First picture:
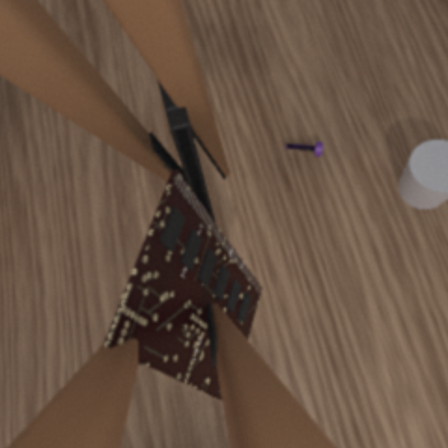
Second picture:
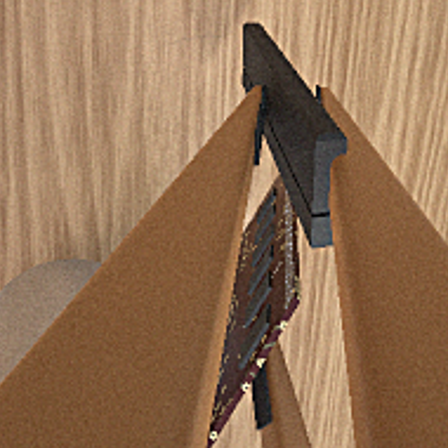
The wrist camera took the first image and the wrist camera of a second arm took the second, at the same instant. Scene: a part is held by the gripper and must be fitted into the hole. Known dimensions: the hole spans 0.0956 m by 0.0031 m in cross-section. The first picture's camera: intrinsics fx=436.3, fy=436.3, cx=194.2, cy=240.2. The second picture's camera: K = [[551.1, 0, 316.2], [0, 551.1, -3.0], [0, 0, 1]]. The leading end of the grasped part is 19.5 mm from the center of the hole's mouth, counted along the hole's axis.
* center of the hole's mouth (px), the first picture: (202, 204)
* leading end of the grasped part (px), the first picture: (227, 241)
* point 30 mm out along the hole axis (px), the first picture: (220, 271)
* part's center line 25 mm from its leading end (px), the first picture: (208, 302)
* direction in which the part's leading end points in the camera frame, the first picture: [0.31, -0.88, 0.35]
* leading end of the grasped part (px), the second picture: (294, 205)
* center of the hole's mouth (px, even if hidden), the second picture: (277, 142)
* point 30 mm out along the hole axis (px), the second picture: (274, 237)
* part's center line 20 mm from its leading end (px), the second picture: (259, 264)
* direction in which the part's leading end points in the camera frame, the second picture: [0.52, -0.85, 0.00]
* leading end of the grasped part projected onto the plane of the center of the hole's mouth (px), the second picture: (297, 142)
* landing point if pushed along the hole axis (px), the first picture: (215, 198)
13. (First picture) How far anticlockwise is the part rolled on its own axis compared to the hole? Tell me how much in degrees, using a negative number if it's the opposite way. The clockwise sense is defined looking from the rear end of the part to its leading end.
14.9
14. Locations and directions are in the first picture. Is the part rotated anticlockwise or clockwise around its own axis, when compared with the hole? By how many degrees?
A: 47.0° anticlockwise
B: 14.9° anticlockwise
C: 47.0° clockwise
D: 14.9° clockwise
B
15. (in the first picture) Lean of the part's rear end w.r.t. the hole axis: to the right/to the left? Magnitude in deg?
left, 30.6°
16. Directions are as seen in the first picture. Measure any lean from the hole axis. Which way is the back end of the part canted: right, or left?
It's canted left.
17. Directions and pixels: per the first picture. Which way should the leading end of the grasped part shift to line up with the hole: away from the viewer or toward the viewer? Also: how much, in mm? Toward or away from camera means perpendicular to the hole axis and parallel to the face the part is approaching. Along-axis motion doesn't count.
away, 1.5 mm
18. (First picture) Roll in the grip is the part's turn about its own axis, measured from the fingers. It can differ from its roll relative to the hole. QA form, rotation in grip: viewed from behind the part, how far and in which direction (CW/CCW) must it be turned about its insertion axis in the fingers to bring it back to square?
26.7° CW
